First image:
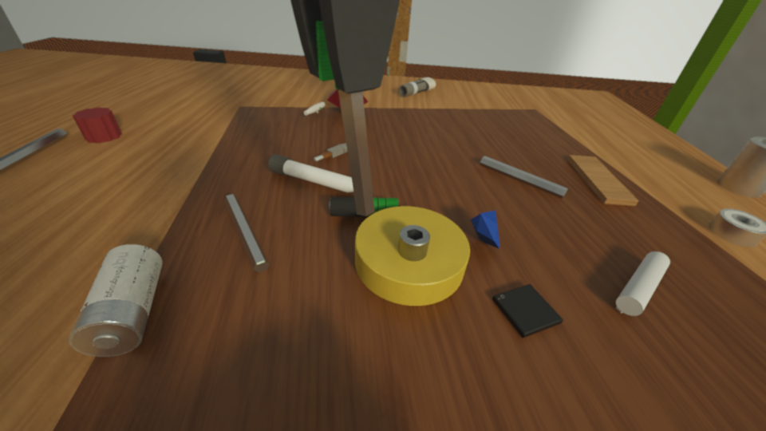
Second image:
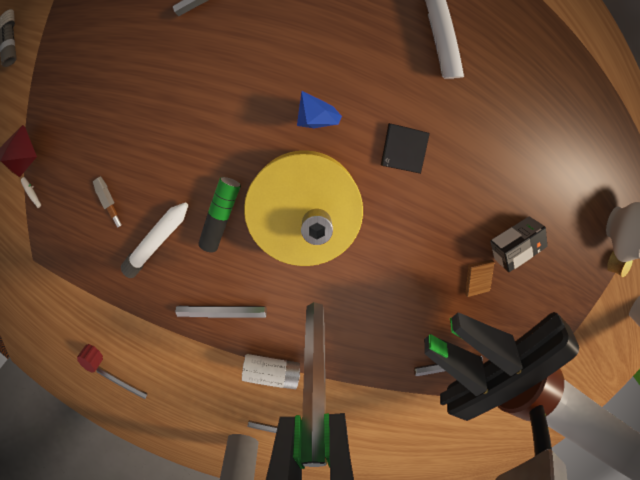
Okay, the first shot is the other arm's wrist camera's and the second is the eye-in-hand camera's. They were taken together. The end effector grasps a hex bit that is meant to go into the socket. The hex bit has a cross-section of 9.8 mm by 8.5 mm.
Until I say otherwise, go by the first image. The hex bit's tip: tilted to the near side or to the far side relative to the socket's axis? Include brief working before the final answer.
If it were straight, the hex bit would be seen about 53° from end-on
It's seen about 50° from end-on
Its rear end leans 53 - 50 = 3° to the near side, so its tip points to the far side
=> Far side
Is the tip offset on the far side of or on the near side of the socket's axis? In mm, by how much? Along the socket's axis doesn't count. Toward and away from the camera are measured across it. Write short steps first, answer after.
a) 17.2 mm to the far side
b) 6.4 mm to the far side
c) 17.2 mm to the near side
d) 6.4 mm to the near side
The first image: tip at (365, 210), socket at (415, 234)
The second image: tip at (315, 307), socket at (317, 231)
Let g be the gap along the axis, d the offset away from the first image's camera, and s the offset to the right in the first image
s ≈ -26.9 mm
In the first image it looks 7.5 mm out along the axis: 0.76 g + 0.65 d + 0.06 s = 7.5
In the second image it looks 39.7 mm out along the axis: 0.39 g - 0.53 d - 0.75 s = 39.7
Solving: g = 26.7 mm, d = -17.2 mm
=> c
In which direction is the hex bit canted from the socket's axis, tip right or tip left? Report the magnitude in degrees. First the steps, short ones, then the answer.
Tip at (365, 210)
50 mm back along its center line: (352, 110)
If it were straight, that would be at (368, 107)
The difference has a component of 14.7 px left
At about 2.6 px/mm, that's 14.7 / 2.6 = 5.7 mm
Its rear end leans asin(5.7 / 50) = 7° that way, so its tip points right
=> Right, 7°
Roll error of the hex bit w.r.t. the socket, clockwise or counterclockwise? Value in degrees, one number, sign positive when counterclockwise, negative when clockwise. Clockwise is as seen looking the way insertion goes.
9
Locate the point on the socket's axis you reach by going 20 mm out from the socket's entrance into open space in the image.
(419, 206)
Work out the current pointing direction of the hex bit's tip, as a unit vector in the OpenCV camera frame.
[0.06, 0.75, 0.66]
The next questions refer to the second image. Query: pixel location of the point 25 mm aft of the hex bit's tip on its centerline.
(314, 346)
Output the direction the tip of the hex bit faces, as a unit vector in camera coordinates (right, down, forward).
[0.01, -0.57, 0.82]
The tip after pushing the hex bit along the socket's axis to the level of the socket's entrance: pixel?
(315, 279)
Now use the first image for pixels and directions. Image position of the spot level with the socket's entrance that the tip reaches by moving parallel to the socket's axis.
(364, 250)
